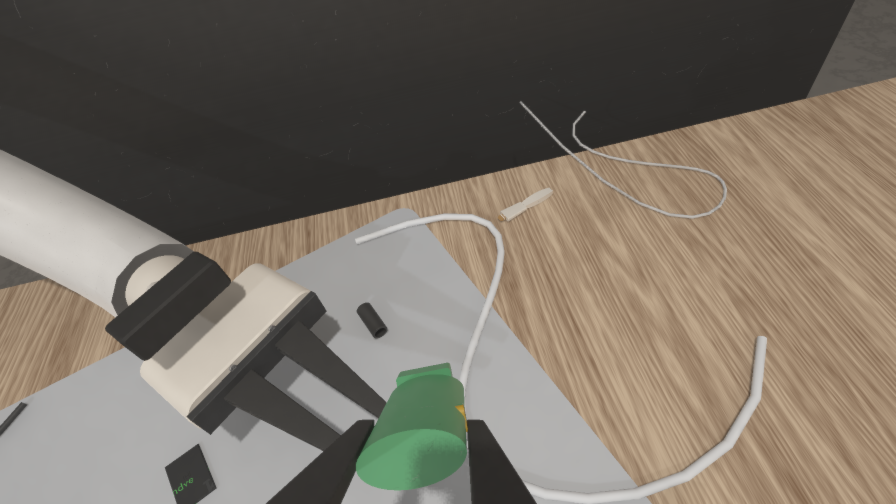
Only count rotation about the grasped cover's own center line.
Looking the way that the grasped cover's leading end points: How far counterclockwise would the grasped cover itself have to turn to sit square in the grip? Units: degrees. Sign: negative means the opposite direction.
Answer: -11
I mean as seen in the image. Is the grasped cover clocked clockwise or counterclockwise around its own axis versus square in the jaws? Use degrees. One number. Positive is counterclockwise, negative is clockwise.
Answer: 11
